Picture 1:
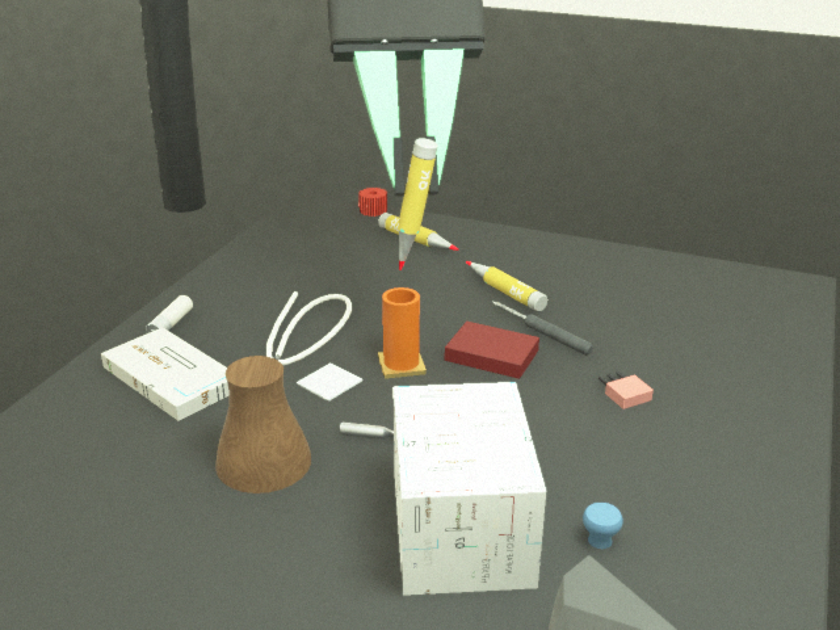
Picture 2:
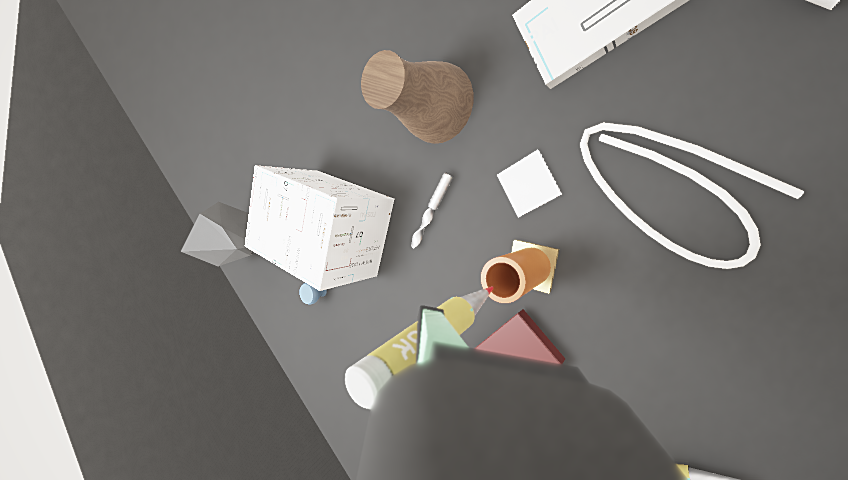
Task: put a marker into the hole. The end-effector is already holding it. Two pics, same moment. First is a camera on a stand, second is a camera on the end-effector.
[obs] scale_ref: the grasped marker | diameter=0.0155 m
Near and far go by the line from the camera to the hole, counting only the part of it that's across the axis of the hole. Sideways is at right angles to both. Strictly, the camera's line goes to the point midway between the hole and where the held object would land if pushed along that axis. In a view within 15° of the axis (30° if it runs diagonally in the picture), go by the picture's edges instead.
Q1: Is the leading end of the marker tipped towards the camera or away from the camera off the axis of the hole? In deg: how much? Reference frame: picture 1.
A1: away, 1.1°

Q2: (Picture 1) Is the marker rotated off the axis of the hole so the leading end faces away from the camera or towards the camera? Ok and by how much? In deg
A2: away, 1.1°

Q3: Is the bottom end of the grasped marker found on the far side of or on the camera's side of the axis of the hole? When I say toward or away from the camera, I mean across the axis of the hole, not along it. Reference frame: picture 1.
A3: far side

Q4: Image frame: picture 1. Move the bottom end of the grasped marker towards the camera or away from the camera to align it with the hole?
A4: towards

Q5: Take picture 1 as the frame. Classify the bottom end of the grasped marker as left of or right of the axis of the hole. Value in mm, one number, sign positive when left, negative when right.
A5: 0.4
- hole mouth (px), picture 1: x=401, y=296
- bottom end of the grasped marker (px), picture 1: x=400, y=269
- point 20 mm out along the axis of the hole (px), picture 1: x=400, y=271
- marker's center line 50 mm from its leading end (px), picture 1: x=413, y=206
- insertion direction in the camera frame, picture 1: [0.00, 0.87, 0.50]
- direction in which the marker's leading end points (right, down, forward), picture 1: [-0.19, 0.84, 0.50]
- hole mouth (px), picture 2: x=502, y=280
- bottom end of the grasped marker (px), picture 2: x=492, y=287
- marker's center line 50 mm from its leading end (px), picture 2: x=439, y=328
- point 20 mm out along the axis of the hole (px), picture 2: x=488, y=286
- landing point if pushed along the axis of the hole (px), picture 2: x=505, y=281
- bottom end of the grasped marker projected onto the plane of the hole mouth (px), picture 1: x=400, y=295

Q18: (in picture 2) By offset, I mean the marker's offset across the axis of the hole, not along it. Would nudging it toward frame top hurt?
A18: No

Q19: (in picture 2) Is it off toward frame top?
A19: No
